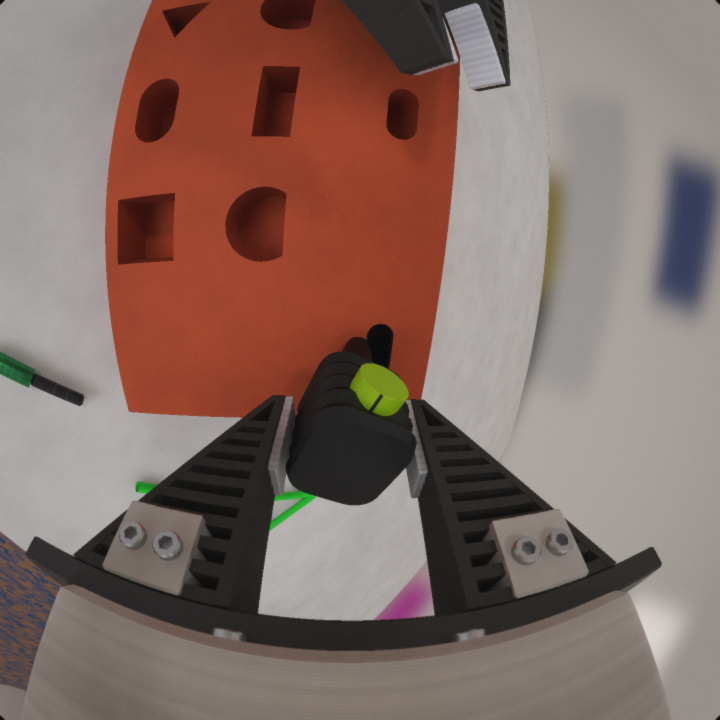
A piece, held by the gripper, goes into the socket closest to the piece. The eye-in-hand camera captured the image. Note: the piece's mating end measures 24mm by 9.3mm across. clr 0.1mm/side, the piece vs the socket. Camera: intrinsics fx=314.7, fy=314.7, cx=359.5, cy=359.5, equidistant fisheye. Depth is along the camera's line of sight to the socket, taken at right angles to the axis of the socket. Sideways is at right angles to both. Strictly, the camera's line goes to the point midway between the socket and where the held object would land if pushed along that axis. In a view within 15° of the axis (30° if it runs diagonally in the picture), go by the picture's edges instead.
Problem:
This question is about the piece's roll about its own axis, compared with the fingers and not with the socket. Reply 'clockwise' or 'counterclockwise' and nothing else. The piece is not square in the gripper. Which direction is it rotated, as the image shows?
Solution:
clockwise
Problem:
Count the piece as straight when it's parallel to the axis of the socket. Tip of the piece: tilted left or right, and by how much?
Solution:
Right by 11°
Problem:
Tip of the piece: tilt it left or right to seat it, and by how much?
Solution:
Left by 11°
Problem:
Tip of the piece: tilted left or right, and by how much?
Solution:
Right by 11°
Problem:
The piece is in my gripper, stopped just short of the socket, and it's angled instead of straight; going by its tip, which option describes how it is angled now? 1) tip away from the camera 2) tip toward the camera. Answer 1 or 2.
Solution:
2
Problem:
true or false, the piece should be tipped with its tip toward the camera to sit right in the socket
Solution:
false
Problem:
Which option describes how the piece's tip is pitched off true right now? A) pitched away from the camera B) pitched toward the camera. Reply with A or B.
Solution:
B
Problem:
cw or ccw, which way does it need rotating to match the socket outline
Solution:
ccw
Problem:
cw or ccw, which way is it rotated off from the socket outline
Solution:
cw
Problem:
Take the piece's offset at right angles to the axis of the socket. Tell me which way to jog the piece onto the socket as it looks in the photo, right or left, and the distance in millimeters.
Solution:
Right, 11.4 millimeters
